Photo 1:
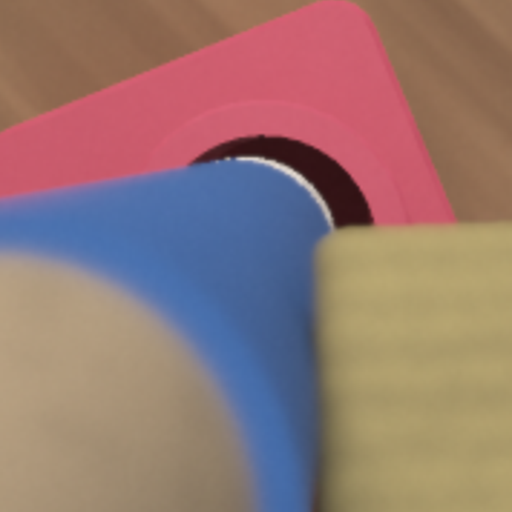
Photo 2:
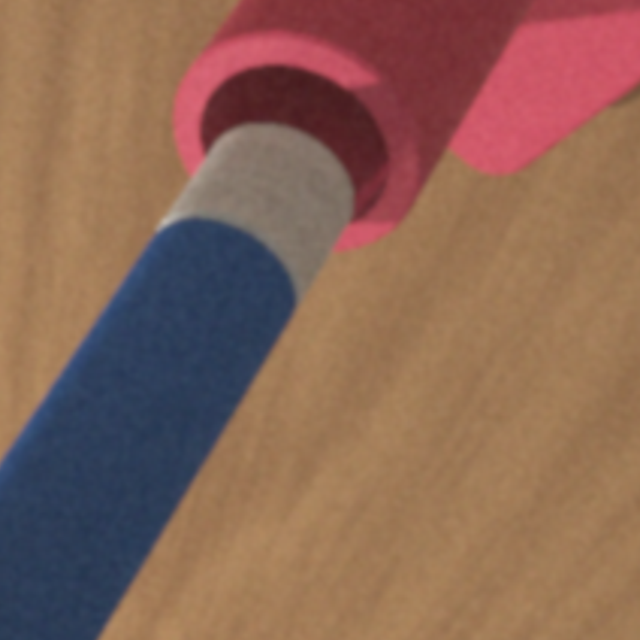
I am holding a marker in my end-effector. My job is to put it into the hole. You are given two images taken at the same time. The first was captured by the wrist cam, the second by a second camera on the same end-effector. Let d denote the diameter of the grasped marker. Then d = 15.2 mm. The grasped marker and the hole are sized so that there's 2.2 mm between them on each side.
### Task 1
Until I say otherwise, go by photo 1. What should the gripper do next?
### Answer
It's lined up and straight, so slide it straight in.
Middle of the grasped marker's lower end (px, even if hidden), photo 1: (246, 248)
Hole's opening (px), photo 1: (263, 249)
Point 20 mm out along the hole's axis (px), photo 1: (252, 266)
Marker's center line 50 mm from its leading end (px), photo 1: (193, 305)
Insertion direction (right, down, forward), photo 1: [0.01, 0.15, 0.99]
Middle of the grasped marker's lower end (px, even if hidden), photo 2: (282, 183)
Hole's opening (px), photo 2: (290, 152)
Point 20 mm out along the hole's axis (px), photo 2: (198, 293)
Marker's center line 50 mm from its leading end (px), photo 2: (29, 579)
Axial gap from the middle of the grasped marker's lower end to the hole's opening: 2.9 mm
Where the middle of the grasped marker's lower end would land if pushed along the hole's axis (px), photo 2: (294, 163)
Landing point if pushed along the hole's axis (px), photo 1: (248, 246)
